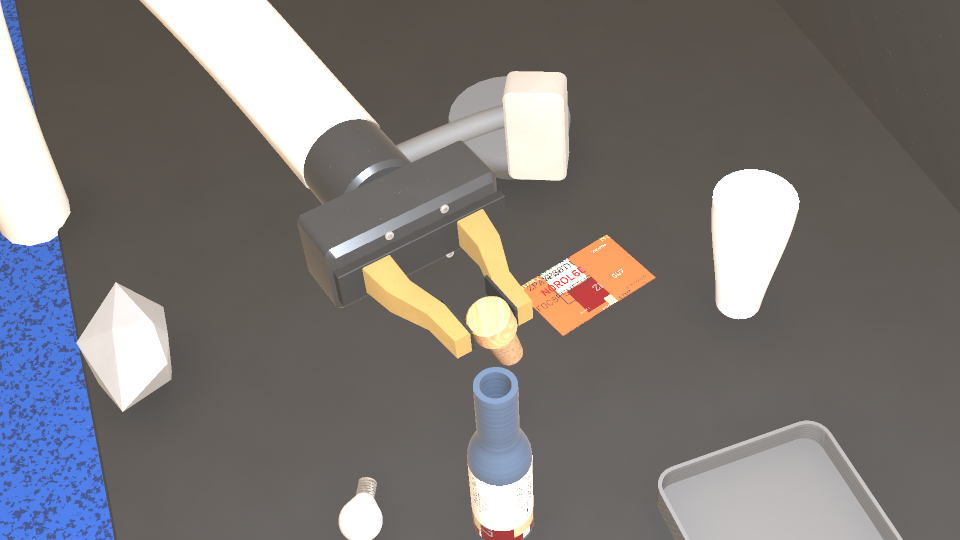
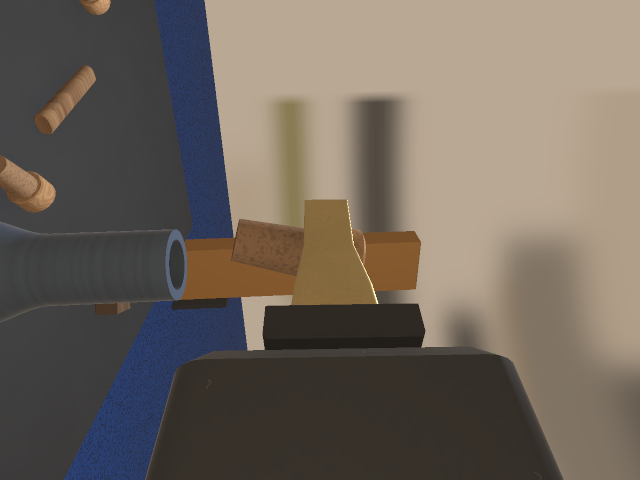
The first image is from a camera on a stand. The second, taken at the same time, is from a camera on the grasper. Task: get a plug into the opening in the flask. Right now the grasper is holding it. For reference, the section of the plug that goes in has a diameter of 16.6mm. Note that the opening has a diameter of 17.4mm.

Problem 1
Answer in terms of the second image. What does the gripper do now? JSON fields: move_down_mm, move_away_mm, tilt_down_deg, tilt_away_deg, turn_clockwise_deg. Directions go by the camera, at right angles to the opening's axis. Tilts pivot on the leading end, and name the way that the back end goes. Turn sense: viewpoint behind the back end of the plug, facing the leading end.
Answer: {"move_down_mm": 7.6, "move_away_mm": 6.4, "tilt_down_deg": -13, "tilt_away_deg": -11, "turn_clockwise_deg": 0}

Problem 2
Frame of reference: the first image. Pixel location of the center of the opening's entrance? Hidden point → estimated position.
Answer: (495, 385)

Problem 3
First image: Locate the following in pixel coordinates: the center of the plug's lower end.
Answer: (510, 353)

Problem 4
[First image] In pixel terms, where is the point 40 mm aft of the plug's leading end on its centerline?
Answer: (488, 317)

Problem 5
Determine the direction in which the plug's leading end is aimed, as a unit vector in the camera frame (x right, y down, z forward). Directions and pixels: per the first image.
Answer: [0.29, 0.50, 0.81]

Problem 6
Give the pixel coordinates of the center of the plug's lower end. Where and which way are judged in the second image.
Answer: (235, 239)

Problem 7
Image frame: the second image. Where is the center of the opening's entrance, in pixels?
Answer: (177, 264)

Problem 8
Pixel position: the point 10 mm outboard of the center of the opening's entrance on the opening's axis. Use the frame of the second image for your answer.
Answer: (206, 263)

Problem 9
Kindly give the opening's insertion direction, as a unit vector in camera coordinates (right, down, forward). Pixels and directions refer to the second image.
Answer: [-1.00, 0.04, -0.04]

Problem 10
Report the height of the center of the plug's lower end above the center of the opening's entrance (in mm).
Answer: 21.1 mm

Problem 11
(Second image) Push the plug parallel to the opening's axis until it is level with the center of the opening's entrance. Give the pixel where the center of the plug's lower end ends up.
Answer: (170, 242)

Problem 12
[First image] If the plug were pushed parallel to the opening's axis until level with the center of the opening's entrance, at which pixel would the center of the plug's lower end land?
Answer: (511, 377)
